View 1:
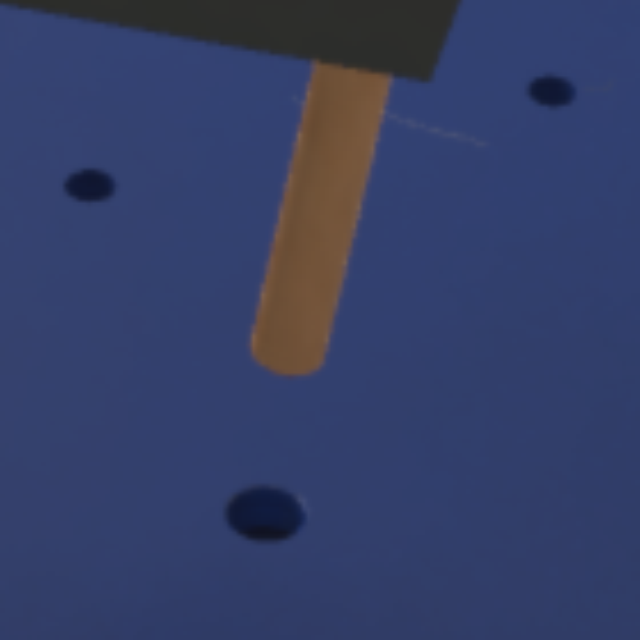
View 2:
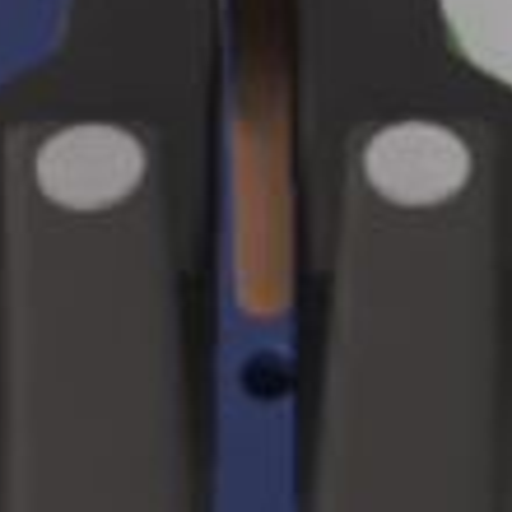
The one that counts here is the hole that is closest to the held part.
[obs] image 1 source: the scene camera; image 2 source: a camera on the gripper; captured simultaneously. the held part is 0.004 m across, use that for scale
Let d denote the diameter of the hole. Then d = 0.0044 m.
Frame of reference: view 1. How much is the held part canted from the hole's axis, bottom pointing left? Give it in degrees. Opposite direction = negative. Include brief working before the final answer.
Bottom at (285, 358)
10 mm back along its center line: (318, 215)
If it were straight, that would be at (292, 214)
The difference has a component of 26.4 px right
At about 19.18 px/mm, that's 26.4 / 19.18 = 1.4 mm
Its top leans asin(1.4 / 10) = 8° that way, so its bottom points left
Final answer: 8
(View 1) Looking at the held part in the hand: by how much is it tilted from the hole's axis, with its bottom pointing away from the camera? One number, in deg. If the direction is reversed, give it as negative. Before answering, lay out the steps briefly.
Bottom at (285, 358)
10 mm back along its center line: (318, 215)
If it were straight, that would be at (292, 214)
The difference has a component of 2.3 px away from the camera
At about 12.23 px/mm, that's 2.3 / 12.23 = 0.2 mm
Its top leans asin(0.2 / 10) = 1° that way, so its bottom points towards the camera
Final answer: -1
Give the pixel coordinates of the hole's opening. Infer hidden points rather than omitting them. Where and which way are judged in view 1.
(266, 512)
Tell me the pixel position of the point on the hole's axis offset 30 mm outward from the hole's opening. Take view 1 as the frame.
(286, 84)
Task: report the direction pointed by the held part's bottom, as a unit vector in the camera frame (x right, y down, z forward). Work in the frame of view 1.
[-0.22, 0.75, 0.62]
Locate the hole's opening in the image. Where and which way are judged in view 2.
(268, 373)
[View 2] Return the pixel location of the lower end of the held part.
(265, 297)
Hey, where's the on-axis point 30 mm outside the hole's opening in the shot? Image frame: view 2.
(271, 169)
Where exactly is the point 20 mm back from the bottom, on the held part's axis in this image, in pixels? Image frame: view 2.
(261, 117)
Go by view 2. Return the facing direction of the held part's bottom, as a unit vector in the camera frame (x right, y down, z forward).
[-0.07, 0.69, 0.72]
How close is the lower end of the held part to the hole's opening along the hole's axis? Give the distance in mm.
11.1 mm
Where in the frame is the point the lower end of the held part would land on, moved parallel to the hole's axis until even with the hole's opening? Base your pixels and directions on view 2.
(264, 366)
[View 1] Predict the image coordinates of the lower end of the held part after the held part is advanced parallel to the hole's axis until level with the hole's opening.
(278, 509)
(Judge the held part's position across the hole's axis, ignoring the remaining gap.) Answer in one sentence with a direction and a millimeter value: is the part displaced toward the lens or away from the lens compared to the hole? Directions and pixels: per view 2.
It is displaced 0.6 mm away from the lens.
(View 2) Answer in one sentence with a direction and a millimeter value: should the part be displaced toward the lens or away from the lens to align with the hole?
It should be displaced 0.6 mm toward the lens.
